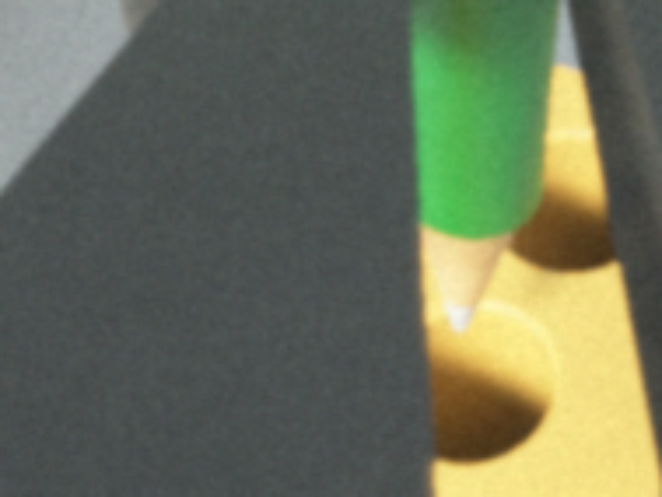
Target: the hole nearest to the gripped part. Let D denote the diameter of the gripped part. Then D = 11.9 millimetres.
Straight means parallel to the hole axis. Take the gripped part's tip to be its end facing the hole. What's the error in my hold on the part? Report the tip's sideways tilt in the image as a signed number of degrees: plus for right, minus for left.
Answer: -10.2°
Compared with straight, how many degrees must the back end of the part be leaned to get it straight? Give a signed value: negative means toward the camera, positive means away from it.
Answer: +2.1°
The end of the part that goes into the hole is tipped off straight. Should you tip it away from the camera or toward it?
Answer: toward
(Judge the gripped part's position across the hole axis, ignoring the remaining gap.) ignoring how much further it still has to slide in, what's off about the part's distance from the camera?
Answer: it's too far
